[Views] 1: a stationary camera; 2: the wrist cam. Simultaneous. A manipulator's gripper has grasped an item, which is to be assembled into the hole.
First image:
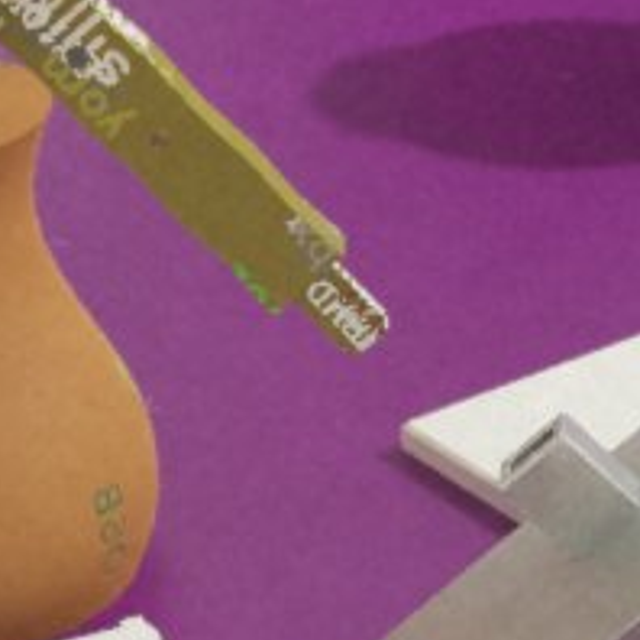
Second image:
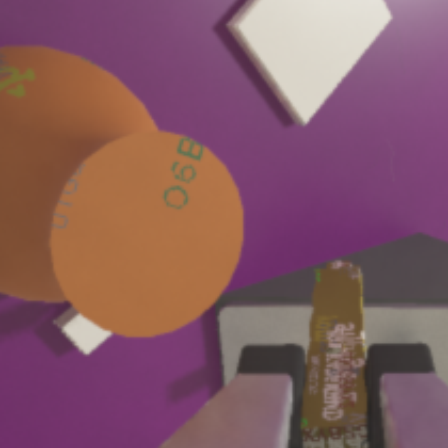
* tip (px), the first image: (373, 339)
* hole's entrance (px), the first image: (529, 449)
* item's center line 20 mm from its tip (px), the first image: (233, 199)
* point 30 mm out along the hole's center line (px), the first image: (292, 229)
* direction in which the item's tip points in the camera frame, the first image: [0.63, 0.69, 0.36]
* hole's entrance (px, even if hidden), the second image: (401, 371)
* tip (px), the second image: (339, 264)
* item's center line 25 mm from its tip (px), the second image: (338, 311)
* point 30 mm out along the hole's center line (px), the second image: (406, 443)
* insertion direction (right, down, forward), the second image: [0.04, -0.49, 0.87]
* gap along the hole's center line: 7.6 mm
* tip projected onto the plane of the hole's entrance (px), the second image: (340, 252)
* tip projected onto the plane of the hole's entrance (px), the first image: (427, 388)
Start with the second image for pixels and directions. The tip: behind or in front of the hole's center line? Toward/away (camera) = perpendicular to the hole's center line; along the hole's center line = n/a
in front
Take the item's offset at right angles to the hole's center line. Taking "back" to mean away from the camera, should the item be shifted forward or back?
back
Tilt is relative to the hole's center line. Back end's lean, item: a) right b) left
a
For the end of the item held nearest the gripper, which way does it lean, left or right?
right
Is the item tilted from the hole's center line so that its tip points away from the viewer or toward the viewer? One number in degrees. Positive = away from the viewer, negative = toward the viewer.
+1
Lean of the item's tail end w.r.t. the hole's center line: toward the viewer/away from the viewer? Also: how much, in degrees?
1 degree toward
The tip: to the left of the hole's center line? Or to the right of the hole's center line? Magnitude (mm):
14.3 mm left
